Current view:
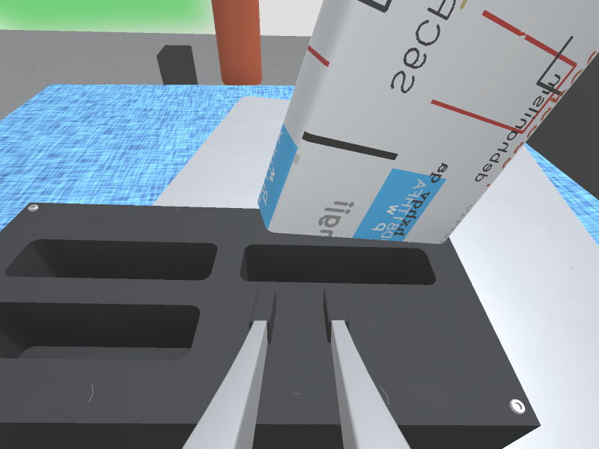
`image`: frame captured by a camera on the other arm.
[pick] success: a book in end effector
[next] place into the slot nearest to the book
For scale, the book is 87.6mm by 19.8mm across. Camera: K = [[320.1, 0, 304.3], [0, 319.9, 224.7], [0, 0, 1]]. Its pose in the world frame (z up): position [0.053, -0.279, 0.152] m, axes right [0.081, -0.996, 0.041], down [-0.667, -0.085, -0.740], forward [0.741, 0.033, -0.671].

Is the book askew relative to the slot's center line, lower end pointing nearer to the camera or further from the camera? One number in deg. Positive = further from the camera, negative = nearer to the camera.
-9
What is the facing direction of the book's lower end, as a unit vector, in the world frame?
[-0.12, 0.30, -0.95]
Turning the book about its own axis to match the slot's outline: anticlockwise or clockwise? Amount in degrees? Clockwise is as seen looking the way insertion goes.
clockwise, 17 deg
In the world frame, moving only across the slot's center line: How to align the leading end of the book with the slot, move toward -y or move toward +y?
+y
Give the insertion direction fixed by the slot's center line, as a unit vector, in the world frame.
[0.00, 0.00, -1.00]
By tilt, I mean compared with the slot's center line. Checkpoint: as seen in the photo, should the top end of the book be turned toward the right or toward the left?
left
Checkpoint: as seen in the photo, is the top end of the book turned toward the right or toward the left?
right
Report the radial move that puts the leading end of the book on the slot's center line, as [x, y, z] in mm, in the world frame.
[-0.5, 6.4, 0.0]
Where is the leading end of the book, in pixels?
(359, 223)
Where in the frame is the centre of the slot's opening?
(337, 263)
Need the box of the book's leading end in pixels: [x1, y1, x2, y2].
[256, 198, 444, 244]
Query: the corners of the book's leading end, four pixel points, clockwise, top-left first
(256, 198), (421, 217), (444, 244), (266, 232)
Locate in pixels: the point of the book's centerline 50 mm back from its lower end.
(424, 111)
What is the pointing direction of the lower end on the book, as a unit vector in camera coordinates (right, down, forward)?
[-0.34, 0.75, 0.56]
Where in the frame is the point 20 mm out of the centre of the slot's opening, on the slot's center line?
(342, 233)
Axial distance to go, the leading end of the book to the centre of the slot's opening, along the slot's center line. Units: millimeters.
26 mm
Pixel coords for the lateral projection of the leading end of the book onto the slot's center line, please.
(344, 222)
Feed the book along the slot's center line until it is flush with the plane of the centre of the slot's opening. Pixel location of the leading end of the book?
(350, 264)
